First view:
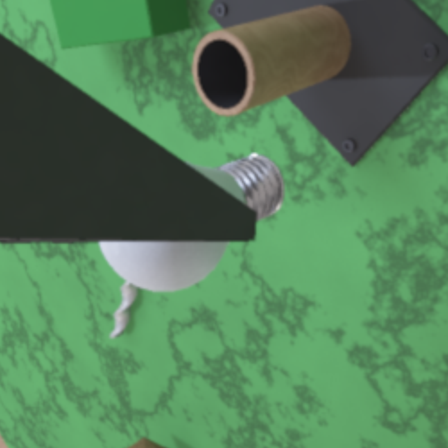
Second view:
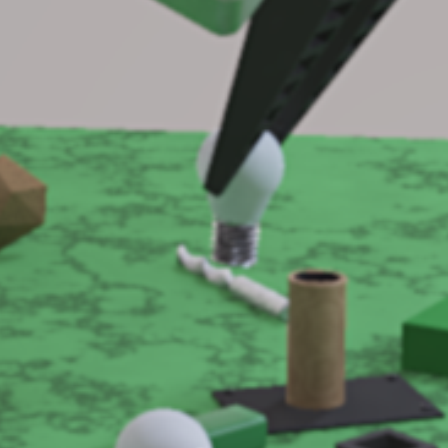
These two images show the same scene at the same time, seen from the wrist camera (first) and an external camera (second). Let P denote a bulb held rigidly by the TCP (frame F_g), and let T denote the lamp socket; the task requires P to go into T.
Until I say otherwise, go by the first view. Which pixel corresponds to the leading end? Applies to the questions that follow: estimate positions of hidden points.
[261, 185]

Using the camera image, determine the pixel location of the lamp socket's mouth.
[221, 75]

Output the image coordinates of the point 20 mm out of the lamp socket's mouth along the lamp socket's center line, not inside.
[169, 91]

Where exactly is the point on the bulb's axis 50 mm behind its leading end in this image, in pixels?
[117, 244]

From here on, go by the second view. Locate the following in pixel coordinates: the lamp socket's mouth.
[317, 276]

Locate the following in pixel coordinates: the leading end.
[233, 261]

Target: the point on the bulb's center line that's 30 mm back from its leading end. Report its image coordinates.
[239, 181]

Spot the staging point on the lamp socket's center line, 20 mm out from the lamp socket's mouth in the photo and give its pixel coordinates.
[318, 223]

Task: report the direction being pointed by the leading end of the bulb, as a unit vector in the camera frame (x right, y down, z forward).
[-0.12, 0.95, 0.30]

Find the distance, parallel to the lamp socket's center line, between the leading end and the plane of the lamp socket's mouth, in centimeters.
0.45 cm

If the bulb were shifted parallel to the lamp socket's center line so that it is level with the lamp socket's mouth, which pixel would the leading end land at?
[233, 273]

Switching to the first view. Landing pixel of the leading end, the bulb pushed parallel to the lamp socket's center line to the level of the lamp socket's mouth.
[271, 179]

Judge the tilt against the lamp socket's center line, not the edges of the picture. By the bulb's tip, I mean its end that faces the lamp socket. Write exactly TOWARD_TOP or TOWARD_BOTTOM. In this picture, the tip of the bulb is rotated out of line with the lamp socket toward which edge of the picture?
TOWARD_BOTTOM

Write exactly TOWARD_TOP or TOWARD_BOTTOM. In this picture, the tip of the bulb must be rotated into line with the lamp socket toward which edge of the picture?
TOWARD_TOP

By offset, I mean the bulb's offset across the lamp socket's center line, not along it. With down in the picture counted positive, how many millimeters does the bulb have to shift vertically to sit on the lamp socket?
-30.3 mm

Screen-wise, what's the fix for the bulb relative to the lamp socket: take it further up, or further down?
Take it further up on the screen.

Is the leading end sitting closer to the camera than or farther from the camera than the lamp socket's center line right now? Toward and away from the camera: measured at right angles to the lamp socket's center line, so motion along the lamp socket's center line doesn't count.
Closer

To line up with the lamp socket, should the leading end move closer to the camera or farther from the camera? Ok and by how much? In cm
Farther, 0.36 cm
